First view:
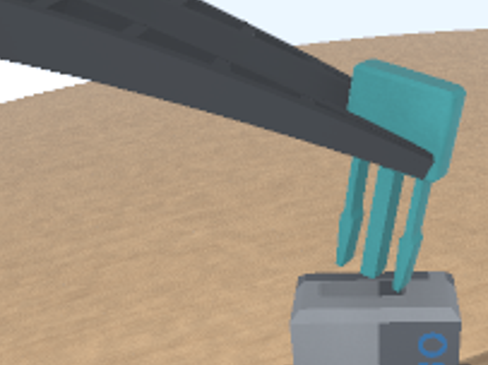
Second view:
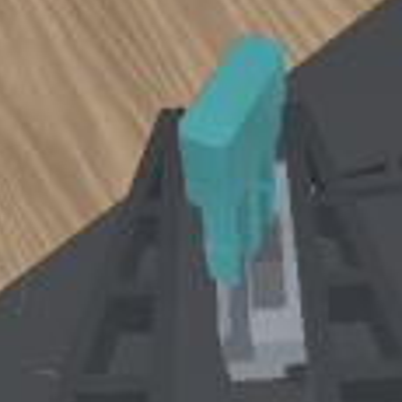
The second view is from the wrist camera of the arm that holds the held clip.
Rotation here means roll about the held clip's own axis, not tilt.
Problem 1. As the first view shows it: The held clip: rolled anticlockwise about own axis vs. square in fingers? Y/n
no
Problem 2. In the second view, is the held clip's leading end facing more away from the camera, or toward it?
away
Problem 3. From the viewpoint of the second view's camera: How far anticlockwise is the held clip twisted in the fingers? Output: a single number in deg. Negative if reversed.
-29
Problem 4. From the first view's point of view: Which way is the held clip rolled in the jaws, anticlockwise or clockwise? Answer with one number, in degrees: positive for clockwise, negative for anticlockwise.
29
